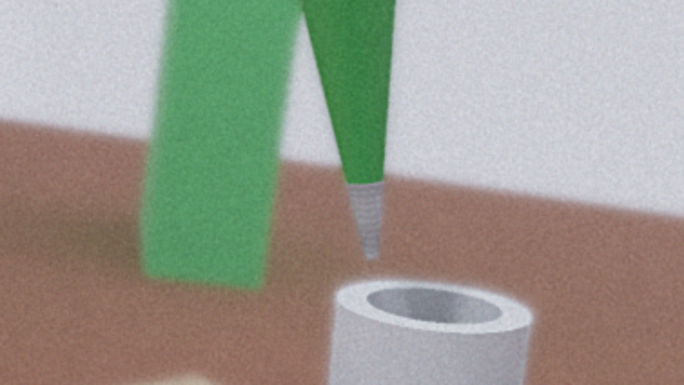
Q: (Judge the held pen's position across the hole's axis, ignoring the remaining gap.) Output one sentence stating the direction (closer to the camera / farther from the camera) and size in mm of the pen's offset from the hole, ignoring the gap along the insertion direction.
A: The pen is 6.9 mm closer to the camera.
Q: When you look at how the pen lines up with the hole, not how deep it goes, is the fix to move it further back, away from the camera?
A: Yes
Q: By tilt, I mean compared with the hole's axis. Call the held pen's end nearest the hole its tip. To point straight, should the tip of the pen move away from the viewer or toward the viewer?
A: toward
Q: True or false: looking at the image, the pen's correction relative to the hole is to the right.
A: True
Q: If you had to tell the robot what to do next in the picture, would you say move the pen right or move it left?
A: I'd say move it right.
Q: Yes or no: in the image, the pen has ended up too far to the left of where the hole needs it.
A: Yes
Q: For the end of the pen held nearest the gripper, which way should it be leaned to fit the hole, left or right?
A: right
